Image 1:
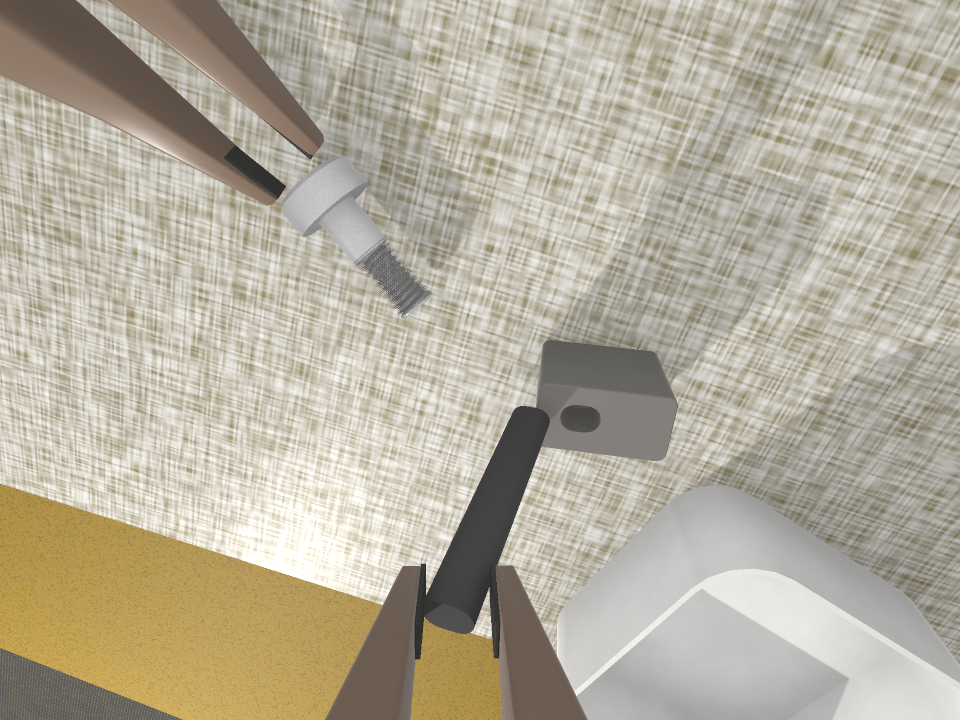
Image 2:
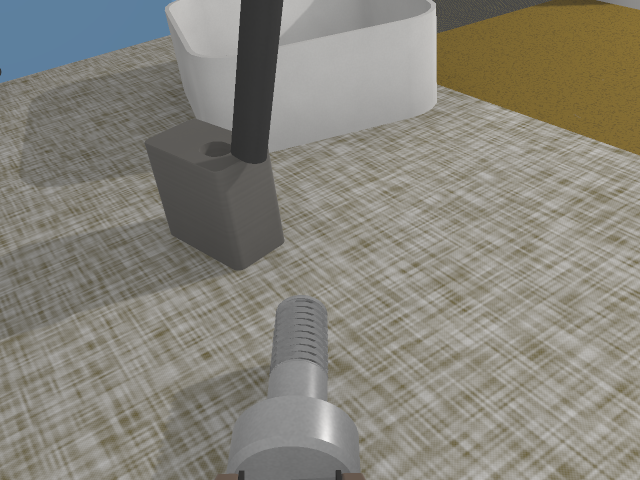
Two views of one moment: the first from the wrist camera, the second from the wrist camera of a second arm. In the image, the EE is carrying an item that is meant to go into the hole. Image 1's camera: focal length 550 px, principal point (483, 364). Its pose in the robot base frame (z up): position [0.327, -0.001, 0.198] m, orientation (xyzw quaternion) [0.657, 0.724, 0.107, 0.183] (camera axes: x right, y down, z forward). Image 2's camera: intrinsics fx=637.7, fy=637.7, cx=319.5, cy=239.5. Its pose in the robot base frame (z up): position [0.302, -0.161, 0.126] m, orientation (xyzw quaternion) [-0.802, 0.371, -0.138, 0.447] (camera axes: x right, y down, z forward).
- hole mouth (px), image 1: (580, 418)
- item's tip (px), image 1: (530, 418)
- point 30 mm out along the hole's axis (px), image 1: (584, 467)
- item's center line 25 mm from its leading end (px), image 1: (511, 465)
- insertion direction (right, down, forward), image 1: [0.12, -0.39, 0.91]
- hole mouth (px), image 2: (216, 148)
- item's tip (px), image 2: (248, 154)
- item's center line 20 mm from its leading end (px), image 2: (253, 100)
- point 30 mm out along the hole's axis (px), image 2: (198, 67)
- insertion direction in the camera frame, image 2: [0.11, 0.82, 0.56]
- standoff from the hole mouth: 1.7 mm
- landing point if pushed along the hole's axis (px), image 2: (249, 159)
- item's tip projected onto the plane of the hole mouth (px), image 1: (531, 416)
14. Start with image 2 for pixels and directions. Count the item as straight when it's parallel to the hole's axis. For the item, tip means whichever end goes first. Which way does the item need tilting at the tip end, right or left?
Right
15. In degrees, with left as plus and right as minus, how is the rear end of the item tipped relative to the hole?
-14.0°
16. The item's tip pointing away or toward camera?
away
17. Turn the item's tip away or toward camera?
toward
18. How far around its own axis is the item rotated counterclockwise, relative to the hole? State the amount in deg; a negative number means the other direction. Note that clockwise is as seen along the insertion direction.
3.1
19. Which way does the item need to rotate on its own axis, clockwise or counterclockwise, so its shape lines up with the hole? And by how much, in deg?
3.1° clockwise
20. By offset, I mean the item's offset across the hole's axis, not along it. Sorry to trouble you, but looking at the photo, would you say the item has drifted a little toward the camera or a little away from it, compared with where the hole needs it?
toward
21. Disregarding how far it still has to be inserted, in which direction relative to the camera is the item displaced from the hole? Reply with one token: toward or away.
toward
